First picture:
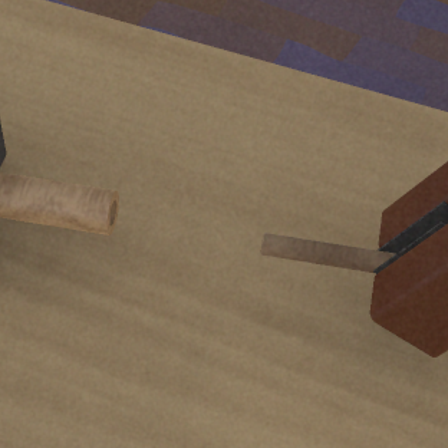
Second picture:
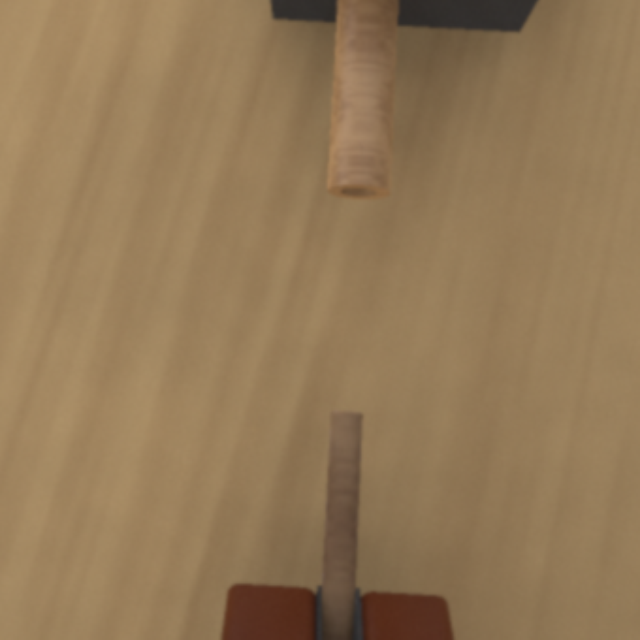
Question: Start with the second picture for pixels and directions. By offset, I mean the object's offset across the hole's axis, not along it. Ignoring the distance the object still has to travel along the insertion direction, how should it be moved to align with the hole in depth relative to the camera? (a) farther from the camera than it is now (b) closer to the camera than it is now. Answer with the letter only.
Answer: b
